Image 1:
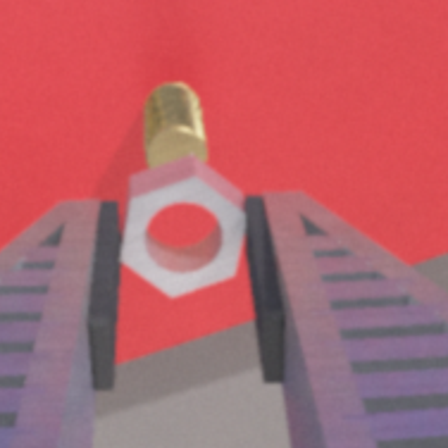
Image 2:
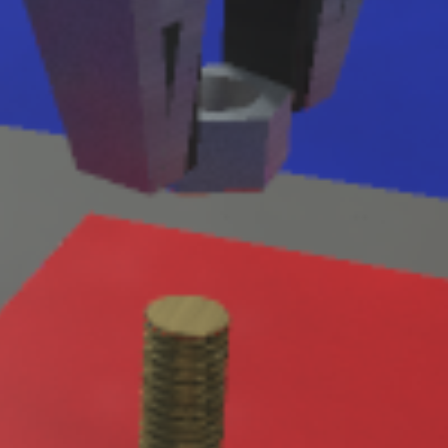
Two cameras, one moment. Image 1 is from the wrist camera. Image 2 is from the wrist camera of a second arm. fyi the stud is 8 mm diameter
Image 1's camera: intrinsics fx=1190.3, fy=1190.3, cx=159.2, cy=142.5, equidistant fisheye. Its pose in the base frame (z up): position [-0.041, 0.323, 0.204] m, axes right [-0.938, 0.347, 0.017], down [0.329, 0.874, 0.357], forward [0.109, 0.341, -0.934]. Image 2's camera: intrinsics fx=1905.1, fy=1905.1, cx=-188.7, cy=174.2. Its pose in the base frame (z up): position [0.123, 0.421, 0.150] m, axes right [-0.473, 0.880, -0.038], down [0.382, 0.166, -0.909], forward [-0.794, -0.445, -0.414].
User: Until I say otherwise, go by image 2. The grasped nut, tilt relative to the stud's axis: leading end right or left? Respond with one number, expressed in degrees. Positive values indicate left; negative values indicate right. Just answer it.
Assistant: 1
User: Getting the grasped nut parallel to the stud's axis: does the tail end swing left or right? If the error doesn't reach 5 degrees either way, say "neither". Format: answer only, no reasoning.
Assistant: neither
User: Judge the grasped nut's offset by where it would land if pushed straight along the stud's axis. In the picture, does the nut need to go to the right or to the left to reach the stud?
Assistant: It needs to go to the left.
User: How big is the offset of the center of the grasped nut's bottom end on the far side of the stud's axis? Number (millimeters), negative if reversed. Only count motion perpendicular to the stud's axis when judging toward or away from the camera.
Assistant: -0.5
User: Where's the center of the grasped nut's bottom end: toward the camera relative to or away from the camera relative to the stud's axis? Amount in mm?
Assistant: Toward, 0.5 mm
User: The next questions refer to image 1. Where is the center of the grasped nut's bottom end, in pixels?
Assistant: (180, 212)
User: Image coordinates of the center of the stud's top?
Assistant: (176, 156)
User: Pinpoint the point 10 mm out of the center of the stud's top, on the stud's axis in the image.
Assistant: (178, 187)
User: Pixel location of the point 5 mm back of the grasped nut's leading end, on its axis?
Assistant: (182, 231)
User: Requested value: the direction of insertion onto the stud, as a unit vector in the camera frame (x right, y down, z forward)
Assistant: [-0.02, -0.36, 0.93]
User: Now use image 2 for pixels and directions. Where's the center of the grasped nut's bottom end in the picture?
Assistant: (203, 164)
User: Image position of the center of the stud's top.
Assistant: (187, 313)
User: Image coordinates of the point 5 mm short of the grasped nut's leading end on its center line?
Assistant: (206, 111)
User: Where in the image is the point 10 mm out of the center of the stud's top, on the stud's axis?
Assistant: (191, 214)
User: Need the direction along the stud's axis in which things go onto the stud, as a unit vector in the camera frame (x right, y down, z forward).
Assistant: [0.04, 0.91, 0.41]
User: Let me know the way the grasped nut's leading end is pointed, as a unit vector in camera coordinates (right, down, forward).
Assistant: [0.02, 0.91, 0.40]
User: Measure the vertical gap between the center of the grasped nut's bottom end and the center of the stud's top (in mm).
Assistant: 15.2 mm
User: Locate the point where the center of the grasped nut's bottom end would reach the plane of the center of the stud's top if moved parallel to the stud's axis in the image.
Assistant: (195, 316)
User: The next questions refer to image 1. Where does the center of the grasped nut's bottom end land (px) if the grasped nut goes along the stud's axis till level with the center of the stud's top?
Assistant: (176, 163)
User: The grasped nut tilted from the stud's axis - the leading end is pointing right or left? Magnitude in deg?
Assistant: Left, 1 degree
